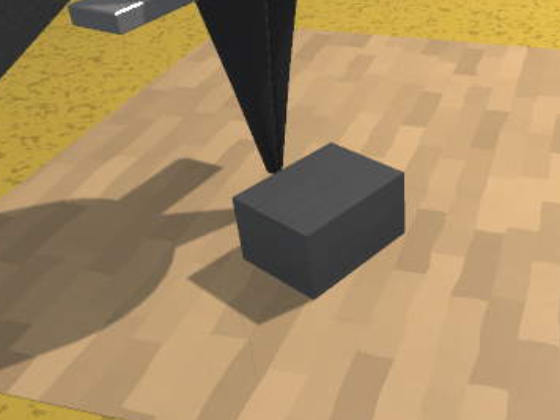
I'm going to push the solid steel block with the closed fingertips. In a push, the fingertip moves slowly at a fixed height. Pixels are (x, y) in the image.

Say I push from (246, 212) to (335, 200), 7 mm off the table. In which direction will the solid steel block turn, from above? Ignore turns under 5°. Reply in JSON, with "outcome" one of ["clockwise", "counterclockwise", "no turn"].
{"outcome": "clockwise"}
